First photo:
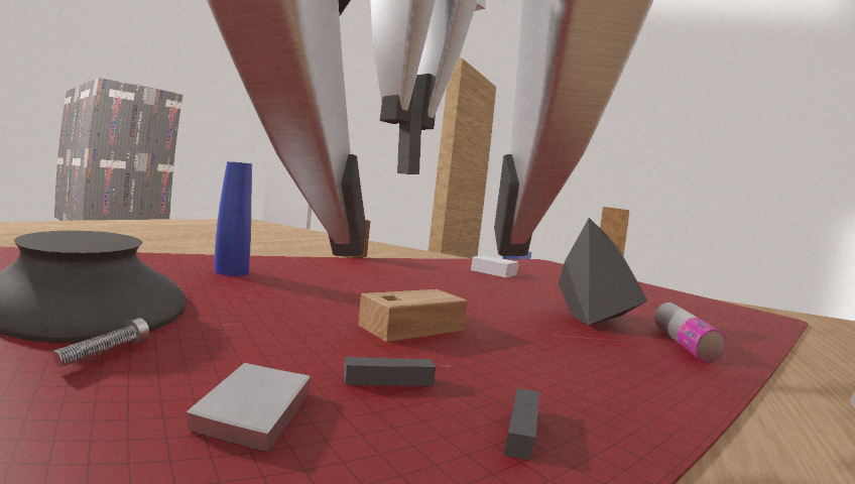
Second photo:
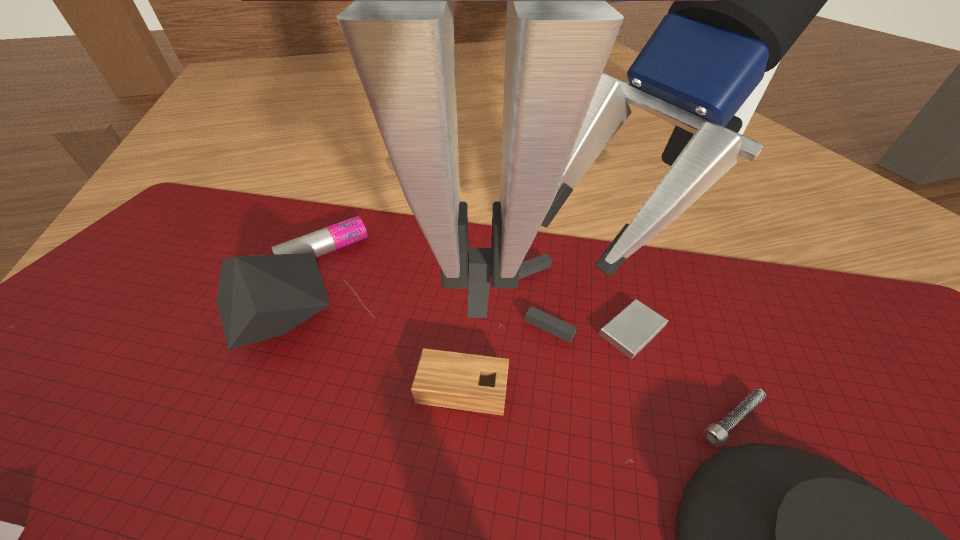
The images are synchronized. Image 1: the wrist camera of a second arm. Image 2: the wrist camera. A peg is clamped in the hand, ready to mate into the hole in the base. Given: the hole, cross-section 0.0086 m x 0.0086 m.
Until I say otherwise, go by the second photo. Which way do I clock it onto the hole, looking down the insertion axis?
Clockwise
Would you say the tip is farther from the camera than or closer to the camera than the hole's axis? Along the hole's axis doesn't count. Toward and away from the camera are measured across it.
Closer
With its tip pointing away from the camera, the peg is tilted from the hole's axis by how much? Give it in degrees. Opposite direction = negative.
3
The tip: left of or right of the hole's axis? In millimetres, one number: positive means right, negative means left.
-4.8
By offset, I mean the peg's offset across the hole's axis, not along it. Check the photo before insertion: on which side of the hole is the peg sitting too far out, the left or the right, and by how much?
The left, 4.8 mm
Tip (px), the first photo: (408, 173)
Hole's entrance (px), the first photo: (391, 297)
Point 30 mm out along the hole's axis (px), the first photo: (398, 235)
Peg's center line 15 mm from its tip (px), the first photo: (409, 142)
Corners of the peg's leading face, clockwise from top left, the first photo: (397, 173), (408, 173), (419, 174), (408, 174)
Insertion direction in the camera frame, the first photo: [-0.11, 0.99, 0.09]
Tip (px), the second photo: (477, 310)
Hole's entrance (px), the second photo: (487, 378)
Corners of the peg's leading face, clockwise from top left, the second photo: (467, 302), (486, 302), (486, 318), (467, 317)
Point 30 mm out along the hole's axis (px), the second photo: (488, 345)
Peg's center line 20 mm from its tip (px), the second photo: (479, 277)
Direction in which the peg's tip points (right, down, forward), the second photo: [-0.04, 0.67, 0.74]
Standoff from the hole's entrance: 59.3 mm
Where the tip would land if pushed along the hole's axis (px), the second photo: (477, 383)
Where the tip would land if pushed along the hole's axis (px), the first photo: (395, 295)
